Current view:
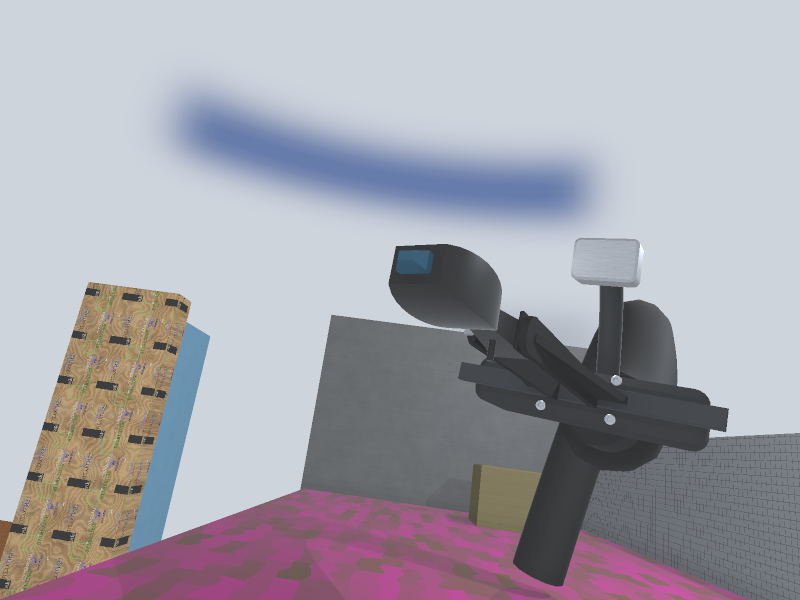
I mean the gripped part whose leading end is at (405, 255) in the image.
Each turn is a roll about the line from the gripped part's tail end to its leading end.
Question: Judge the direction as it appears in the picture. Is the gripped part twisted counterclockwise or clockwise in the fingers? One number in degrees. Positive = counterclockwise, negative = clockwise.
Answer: 5
